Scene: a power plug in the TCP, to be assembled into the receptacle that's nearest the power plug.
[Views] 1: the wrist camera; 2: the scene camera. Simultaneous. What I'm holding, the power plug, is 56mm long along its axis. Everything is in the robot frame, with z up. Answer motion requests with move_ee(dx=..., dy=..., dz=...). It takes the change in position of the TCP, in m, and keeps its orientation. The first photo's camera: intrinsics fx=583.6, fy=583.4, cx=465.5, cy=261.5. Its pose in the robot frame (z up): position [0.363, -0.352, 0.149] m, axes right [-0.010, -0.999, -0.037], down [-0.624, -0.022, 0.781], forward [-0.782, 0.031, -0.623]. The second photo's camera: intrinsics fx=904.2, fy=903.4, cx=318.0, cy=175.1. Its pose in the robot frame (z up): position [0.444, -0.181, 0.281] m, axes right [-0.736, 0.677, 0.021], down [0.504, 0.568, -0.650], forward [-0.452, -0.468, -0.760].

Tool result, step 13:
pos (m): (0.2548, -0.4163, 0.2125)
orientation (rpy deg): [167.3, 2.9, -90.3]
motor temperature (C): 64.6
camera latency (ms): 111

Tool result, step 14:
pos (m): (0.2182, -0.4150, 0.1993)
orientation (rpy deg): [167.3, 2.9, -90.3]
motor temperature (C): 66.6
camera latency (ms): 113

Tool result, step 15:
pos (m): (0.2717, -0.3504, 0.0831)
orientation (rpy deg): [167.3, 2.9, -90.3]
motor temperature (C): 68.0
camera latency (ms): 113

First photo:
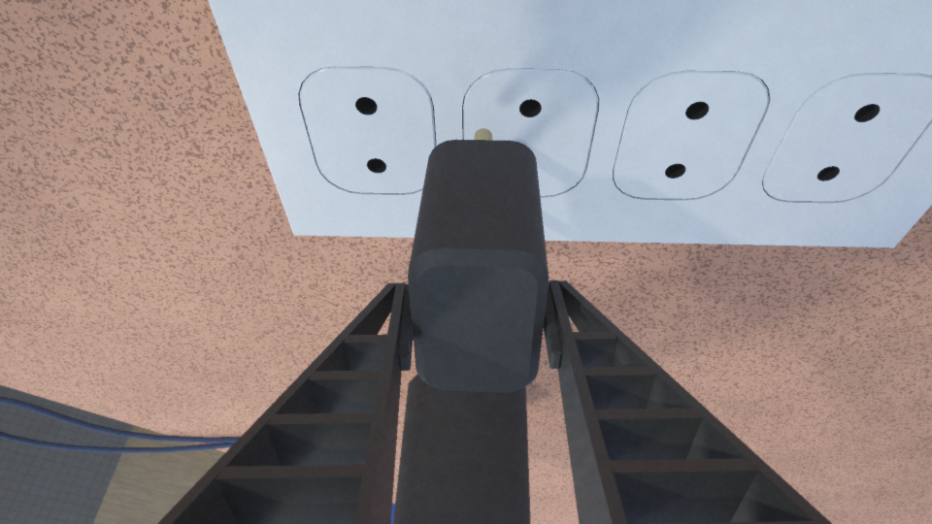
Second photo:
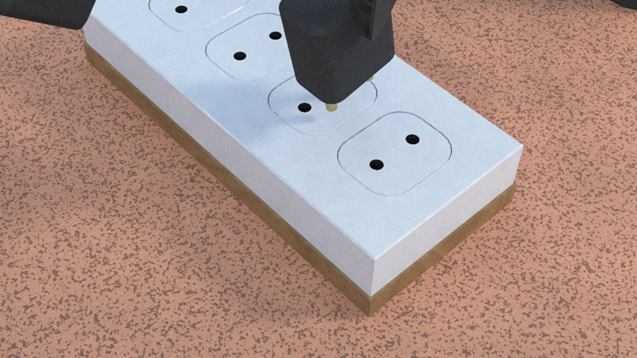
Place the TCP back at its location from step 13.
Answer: move_ee(dx=-0.0169, dy=-0.0659, dz=0.1294)

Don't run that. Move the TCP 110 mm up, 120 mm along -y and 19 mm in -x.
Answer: move_ee(dx=-0.0190, dy=-0.1200, dz=0.1100)
